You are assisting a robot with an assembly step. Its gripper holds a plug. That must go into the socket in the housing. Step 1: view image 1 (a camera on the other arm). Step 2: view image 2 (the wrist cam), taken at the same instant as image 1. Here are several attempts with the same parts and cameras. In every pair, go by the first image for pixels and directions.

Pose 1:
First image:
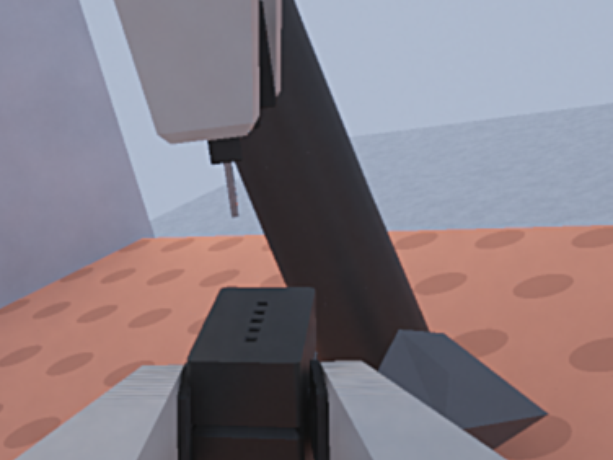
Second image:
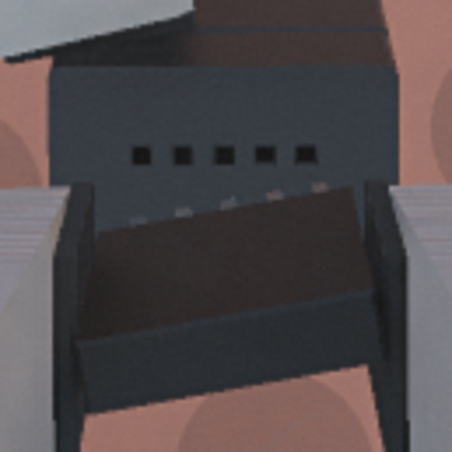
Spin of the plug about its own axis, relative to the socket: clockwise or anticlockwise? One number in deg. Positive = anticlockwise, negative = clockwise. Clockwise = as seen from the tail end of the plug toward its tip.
9.7

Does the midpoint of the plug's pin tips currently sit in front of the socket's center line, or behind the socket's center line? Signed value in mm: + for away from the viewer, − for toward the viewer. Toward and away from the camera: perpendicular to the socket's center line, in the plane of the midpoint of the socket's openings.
1.0
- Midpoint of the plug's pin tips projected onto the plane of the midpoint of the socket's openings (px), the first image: x=238, y=318

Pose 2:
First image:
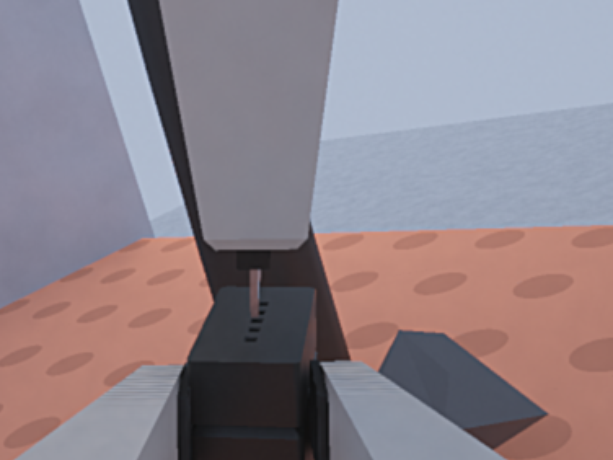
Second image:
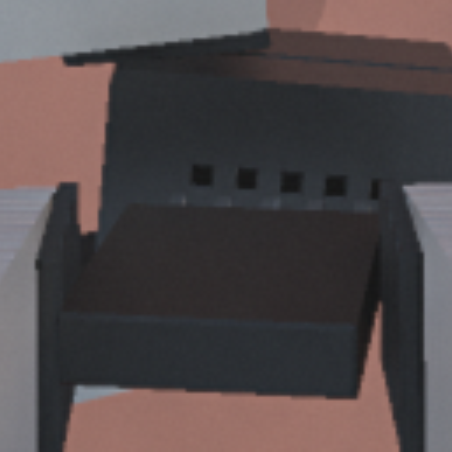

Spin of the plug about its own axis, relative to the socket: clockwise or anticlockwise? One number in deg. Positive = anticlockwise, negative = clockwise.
5.2

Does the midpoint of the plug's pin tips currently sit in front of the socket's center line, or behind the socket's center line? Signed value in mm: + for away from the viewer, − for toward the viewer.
-1.7
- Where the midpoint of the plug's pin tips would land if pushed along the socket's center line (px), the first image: x=257, y=325

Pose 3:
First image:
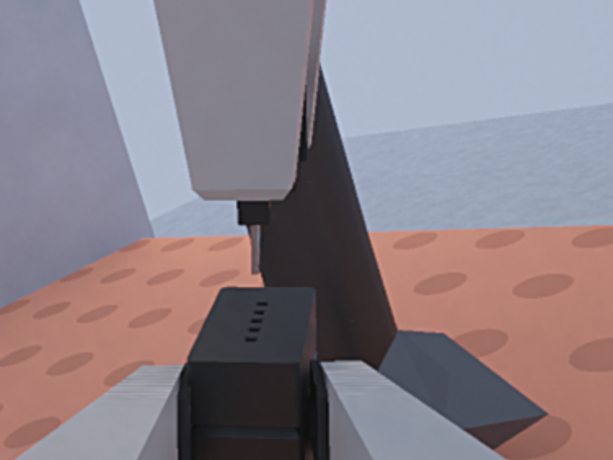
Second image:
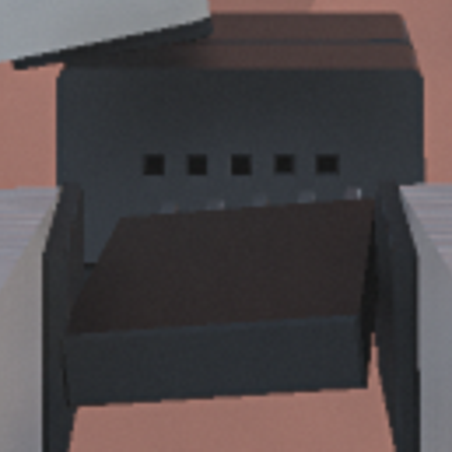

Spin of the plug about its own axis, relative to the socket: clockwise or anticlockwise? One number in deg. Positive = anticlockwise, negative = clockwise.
6.0

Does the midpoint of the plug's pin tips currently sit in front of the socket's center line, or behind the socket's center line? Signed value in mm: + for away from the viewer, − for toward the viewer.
1.8
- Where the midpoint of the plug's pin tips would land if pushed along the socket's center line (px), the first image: x=258, y=316

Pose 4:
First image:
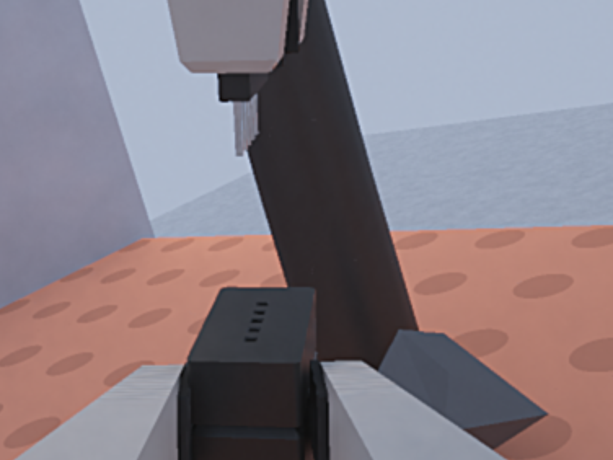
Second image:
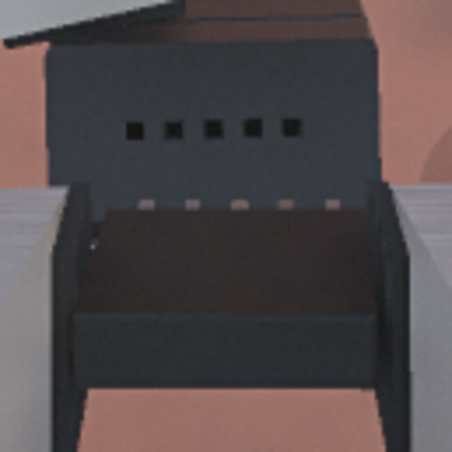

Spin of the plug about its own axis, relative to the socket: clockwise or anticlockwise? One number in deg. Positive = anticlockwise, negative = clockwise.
-1.0

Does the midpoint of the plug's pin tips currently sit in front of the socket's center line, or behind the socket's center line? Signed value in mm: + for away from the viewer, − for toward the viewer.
2.2
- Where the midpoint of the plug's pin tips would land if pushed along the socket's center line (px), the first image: x=253, y=315

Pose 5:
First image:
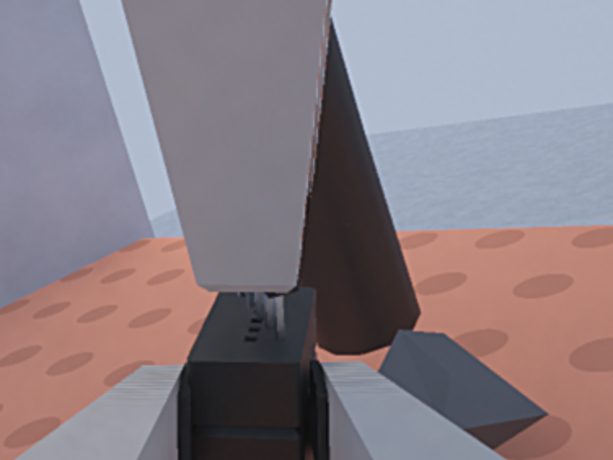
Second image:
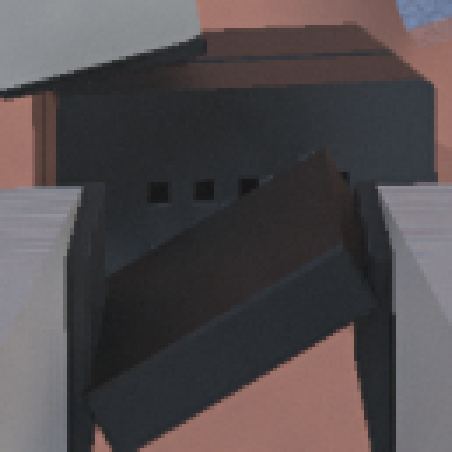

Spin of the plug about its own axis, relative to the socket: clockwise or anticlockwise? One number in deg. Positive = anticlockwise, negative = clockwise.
30.1

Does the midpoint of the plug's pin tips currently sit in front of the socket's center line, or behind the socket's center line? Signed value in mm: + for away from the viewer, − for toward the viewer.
-1.9
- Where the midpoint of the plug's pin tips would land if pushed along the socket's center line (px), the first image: x=260, y=325
